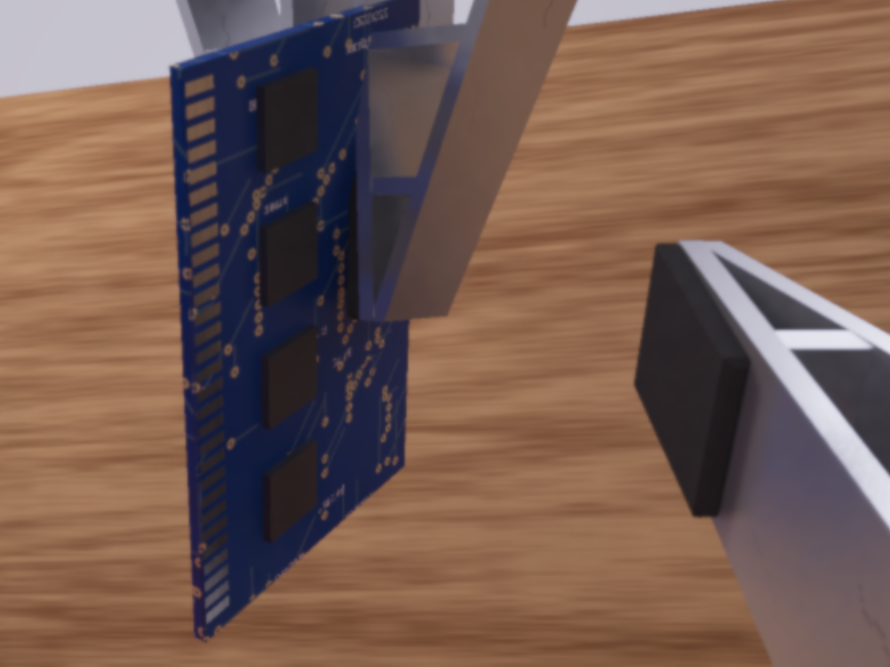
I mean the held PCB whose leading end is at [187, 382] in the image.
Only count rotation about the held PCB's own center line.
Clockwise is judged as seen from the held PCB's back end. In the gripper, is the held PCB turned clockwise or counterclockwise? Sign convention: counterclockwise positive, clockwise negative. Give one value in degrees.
13

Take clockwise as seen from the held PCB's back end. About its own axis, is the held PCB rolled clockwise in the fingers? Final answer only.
No

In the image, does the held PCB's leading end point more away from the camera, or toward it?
Toward

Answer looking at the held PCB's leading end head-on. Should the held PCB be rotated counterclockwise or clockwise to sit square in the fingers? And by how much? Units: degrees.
Counterclockwise, 13 degrees
